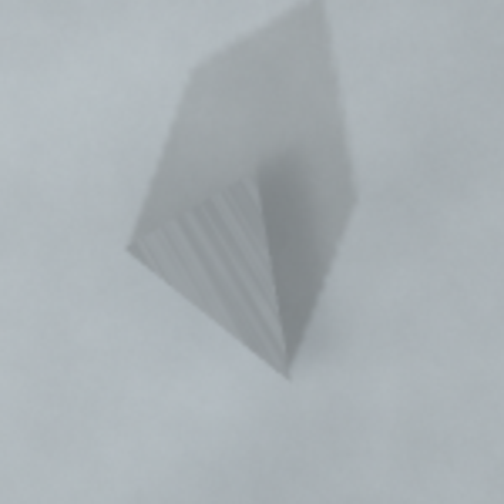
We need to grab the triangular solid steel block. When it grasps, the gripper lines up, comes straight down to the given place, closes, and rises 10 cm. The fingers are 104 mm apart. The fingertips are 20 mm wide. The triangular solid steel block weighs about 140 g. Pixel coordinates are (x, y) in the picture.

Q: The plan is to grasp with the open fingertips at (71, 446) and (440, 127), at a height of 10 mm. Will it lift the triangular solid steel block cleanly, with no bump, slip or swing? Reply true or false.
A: true
